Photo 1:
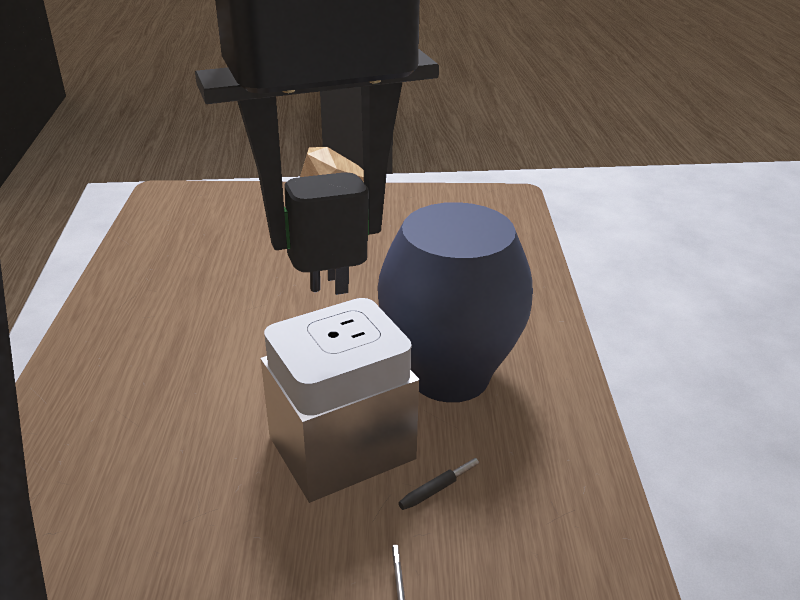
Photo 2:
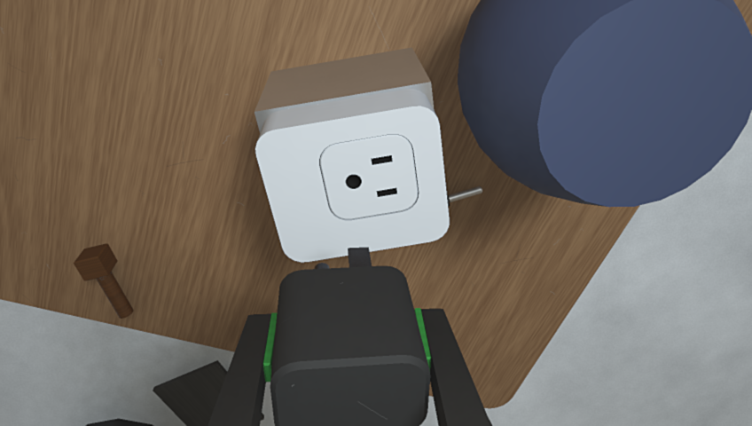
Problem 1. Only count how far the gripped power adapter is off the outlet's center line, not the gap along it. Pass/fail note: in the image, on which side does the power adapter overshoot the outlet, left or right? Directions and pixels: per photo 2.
Left
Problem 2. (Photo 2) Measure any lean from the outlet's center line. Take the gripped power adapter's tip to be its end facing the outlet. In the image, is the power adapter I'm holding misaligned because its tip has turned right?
No
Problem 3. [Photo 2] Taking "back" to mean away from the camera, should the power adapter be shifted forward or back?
forward
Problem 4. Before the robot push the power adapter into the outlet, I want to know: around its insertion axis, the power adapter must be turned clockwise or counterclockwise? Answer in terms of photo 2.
Counterclockwise
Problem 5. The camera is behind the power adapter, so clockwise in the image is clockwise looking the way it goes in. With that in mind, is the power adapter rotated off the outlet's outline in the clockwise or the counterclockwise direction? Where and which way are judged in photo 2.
It's rotated off in the clockwise direction.
